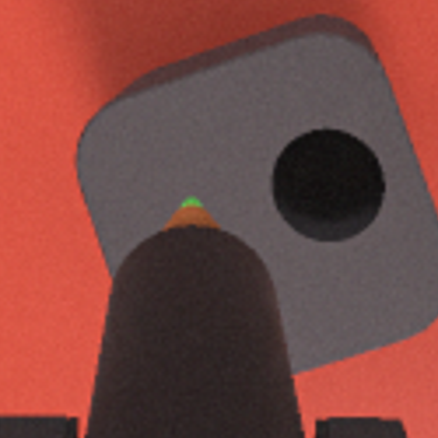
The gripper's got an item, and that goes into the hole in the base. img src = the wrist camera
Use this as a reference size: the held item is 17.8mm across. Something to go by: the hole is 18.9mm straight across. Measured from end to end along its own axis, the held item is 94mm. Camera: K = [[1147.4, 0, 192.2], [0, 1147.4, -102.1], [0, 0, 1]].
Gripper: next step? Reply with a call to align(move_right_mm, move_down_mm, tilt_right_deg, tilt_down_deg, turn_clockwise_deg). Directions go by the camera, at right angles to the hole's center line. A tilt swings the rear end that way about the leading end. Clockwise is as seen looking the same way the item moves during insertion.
align(18.5, 5.5, -7, -4, 0)
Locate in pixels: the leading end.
(191, 203)
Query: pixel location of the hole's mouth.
(327, 185)
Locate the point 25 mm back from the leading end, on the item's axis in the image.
(192, 272)
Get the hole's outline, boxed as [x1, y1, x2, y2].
[271, 128, 384, 241]
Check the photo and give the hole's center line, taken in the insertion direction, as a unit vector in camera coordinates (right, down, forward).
[0.11, 0.03, 0.99]
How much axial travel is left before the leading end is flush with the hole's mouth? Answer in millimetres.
Unclear when looking along the axis: about 22 to 43 mm. A side view would help.
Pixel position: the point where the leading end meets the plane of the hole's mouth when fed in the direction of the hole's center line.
(217, 149)
